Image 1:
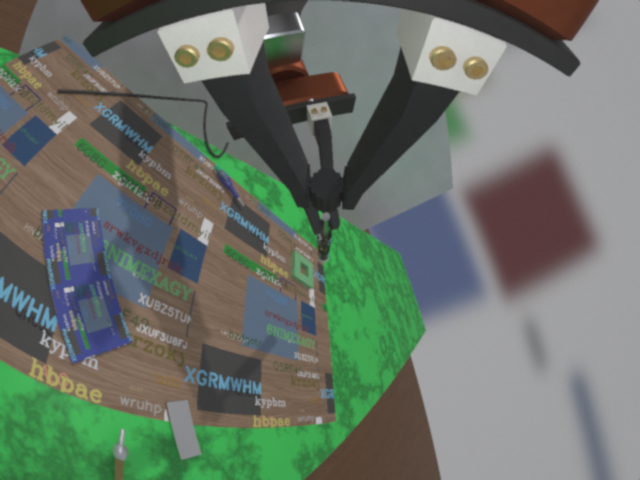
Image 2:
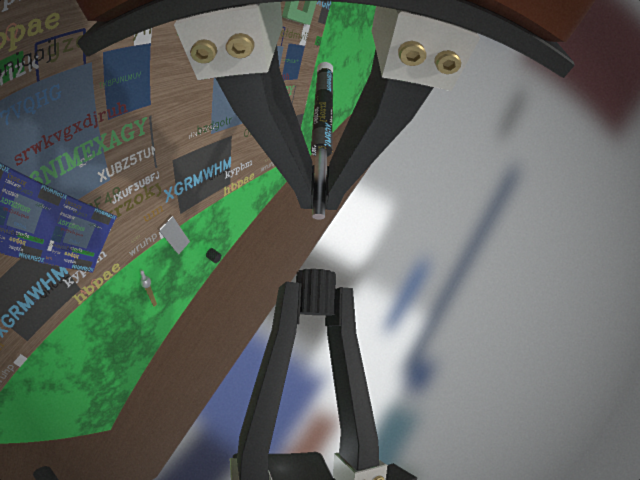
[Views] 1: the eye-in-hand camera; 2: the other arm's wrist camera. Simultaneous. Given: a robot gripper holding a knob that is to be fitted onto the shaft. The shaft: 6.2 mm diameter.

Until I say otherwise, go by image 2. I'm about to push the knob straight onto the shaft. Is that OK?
Yes. It's lined up and straight, so guide it straight on.
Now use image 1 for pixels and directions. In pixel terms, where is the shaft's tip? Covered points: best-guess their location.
[325, 216]
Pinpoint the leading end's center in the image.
[326, 198]
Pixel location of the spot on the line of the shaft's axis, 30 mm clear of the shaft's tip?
[326, 197]
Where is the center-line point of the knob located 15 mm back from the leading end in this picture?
[326, 186]
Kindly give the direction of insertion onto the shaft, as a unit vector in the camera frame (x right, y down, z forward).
[0.00, 0.26, 0.97]
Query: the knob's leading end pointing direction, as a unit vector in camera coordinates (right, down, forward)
[0.00, 0.26, 0.97]
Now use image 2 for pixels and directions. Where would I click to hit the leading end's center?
[316, 273]
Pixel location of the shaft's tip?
[318, 216]
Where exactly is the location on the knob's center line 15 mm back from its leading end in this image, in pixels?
[314, 306]
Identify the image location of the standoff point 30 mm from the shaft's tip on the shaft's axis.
[316, 276]
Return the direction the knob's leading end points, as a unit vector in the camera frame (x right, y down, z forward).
[0.04, -0.93, 0.36]
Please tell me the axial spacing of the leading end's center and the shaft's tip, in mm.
28.5 mm
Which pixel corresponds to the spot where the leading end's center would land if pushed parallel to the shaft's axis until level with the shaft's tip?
[318, 216]
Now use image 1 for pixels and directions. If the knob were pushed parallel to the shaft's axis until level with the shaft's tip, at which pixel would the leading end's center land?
[325, 216]
